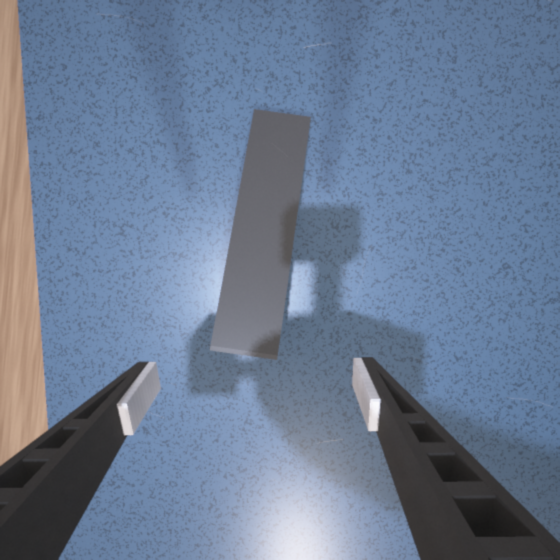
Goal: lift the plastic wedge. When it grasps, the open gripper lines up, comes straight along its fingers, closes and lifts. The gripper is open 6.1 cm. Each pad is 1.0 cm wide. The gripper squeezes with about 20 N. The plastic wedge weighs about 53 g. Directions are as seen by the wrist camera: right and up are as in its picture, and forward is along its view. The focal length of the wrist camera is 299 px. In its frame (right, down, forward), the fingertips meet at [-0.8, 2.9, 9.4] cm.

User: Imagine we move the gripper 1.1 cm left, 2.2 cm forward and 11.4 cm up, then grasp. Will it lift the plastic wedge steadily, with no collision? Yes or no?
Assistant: No

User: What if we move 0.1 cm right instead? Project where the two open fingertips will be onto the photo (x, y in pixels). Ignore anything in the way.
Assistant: [163, 374] and [356, 371]

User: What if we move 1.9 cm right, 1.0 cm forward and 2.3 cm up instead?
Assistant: [225, 300] and [400, 296]
